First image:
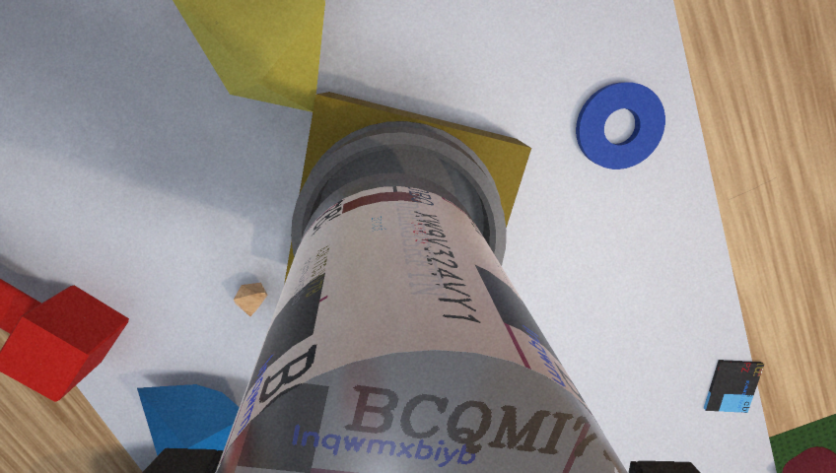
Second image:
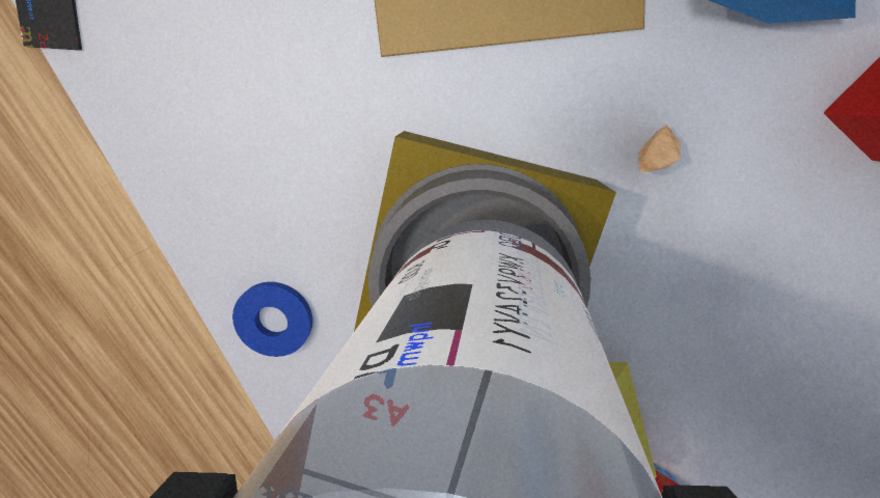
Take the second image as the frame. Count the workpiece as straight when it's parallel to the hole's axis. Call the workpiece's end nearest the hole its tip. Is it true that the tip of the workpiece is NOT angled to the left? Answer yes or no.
yes
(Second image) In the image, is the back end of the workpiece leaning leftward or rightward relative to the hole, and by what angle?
Leftward, 5.0°
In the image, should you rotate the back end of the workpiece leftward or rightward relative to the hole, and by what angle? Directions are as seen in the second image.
Rightward, 5.0°
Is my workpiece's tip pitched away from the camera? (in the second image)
Yes.
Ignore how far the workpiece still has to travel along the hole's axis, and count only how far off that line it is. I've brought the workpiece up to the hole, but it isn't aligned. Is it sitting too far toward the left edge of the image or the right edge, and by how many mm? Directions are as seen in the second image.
The right edge, 1.9 mm
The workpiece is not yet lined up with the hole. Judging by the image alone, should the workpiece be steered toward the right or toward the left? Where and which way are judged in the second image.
Toward the left
